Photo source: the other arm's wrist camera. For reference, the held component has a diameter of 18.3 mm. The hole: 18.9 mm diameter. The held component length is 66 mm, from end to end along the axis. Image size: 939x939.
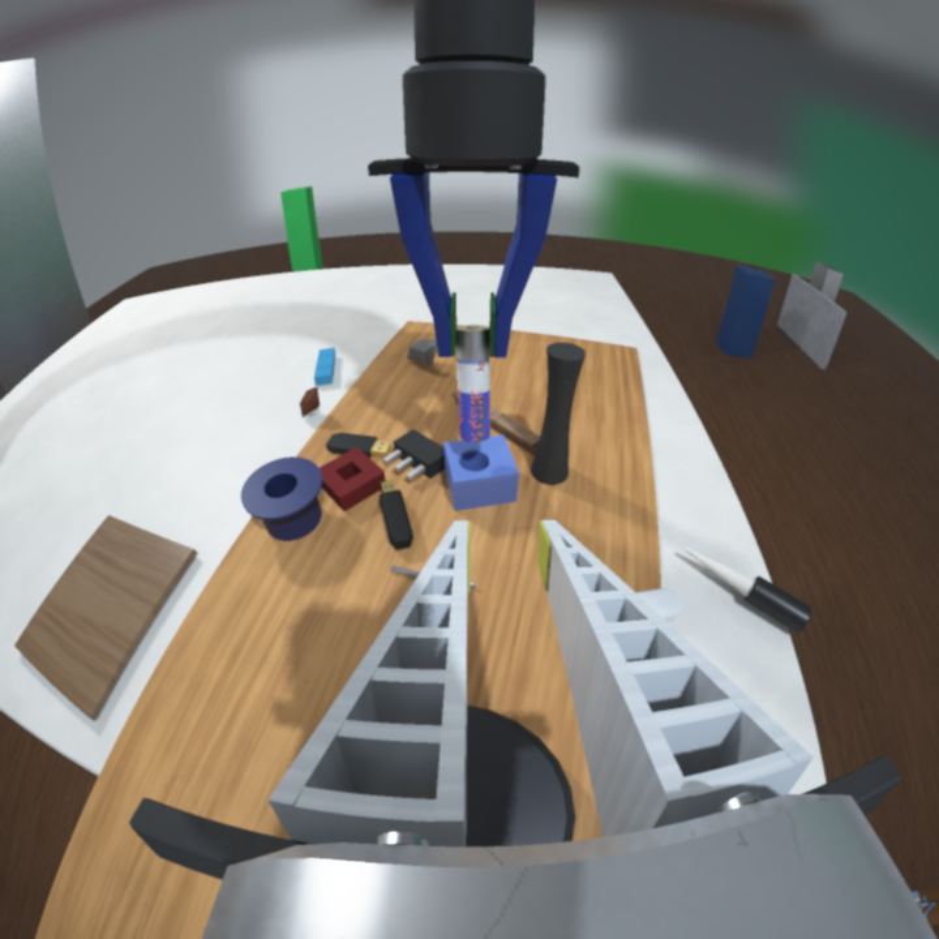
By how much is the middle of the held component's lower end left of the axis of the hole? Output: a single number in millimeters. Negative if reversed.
0.0
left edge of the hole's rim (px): [459, 459]
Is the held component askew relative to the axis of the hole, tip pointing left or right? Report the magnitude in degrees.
right, 1°
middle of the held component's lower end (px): [474, 436]
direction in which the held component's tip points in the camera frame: [0.02, 0.87, 0.48]
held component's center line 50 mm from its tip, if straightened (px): [474, 361]
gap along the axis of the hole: 18.6 mm
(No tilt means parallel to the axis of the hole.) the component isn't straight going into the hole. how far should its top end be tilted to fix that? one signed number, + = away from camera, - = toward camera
-13°
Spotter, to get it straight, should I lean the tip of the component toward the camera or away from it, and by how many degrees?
Away from the camera, 13°
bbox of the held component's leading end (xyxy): [459, 429, 490, 442]
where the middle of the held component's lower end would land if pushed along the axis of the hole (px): [474, 459]
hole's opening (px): [474, 459]
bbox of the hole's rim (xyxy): [459, 450, 489, 470]
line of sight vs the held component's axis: 65°
